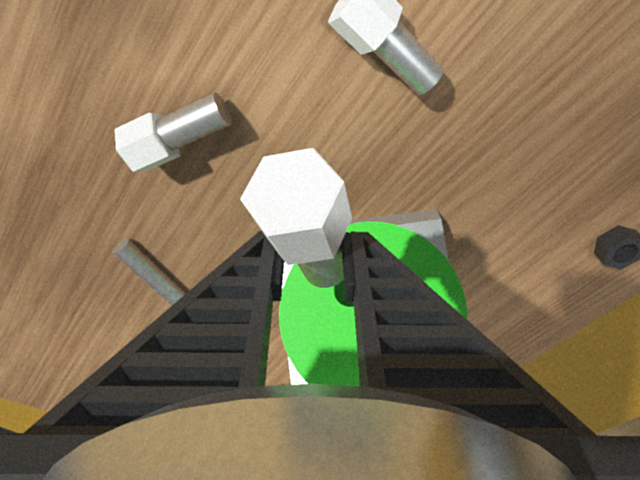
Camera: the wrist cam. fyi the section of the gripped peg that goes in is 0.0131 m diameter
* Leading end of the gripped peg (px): [325, 265]
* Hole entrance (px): [349, 290]
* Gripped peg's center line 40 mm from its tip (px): [294, 196]
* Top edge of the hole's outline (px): [349, 274]
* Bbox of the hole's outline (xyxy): [333, 274, 366, 307]
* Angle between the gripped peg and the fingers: 62°
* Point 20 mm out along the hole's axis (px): [349, 287]
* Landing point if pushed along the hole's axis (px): [333, 283]
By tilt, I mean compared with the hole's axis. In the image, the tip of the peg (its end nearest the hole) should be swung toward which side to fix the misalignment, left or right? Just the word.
left
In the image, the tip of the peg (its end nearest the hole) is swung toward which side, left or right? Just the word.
right
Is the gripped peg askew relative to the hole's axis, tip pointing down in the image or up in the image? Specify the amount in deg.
Down, 13°
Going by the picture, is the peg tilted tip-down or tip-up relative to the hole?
tip-down
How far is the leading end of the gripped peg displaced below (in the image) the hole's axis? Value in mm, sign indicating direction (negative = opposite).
-3.0
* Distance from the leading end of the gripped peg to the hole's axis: 7.3 mm
